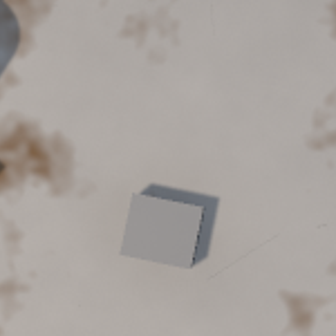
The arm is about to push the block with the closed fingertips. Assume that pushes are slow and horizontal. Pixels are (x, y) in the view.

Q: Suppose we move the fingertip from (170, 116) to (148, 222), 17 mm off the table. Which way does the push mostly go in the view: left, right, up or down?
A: down

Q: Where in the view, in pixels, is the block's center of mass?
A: (163, 230)

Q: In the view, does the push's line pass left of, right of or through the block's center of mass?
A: Left of it

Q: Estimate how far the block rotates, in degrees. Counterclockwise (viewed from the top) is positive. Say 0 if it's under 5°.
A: 26
